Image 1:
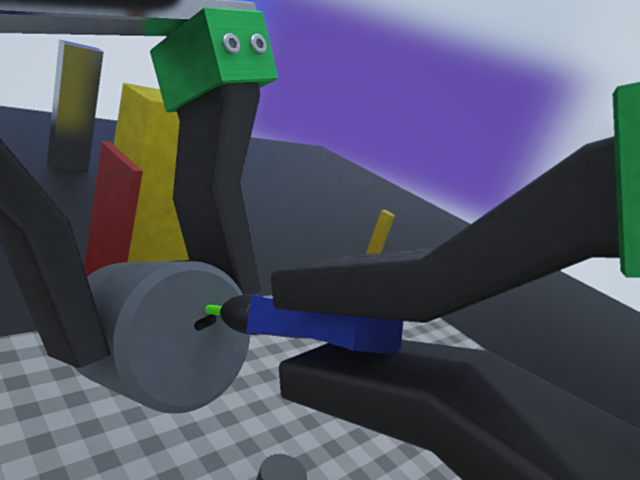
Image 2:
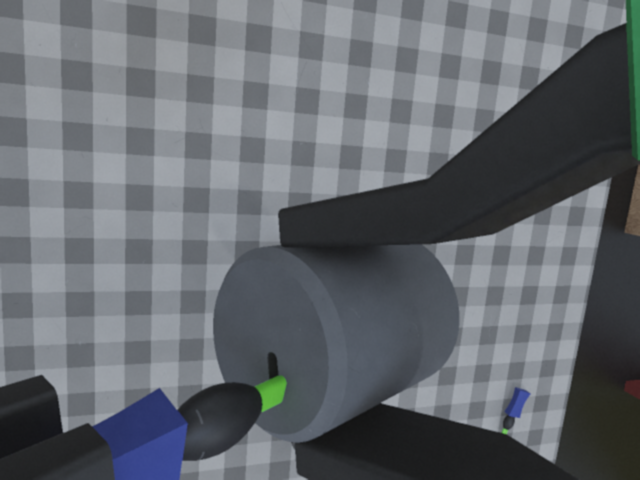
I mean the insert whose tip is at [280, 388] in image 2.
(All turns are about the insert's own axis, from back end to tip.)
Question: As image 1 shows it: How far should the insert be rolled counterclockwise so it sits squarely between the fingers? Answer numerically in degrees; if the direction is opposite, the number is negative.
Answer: +18
